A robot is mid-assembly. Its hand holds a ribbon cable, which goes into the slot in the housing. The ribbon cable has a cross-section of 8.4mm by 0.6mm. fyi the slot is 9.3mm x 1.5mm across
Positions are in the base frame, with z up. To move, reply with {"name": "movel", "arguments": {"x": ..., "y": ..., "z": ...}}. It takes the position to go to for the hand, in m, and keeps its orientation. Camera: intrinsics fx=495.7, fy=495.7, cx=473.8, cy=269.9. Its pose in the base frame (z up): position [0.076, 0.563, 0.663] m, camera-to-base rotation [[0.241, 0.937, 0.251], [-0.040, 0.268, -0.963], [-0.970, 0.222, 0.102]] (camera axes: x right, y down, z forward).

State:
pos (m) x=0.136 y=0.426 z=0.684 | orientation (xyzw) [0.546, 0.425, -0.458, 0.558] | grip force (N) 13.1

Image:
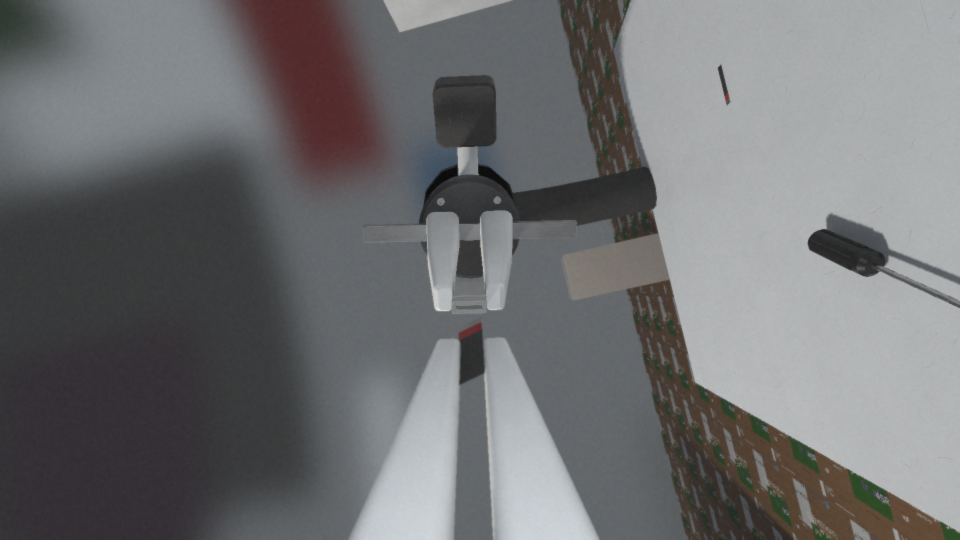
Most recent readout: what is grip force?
13.1 N
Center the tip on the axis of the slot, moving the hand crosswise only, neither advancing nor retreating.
{"name": "movel", "arguments": {"x": 0.135, "y": 0.426, "z": 0.684}}
